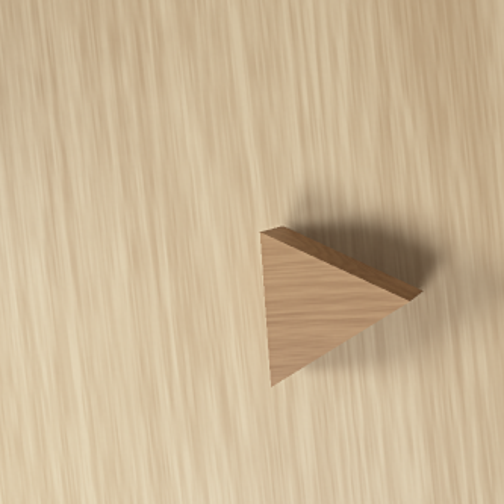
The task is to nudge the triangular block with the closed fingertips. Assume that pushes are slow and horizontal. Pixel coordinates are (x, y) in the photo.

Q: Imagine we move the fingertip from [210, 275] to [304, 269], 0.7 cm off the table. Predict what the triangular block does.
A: It slides, and turns clockwise by about 20° (seen from above).
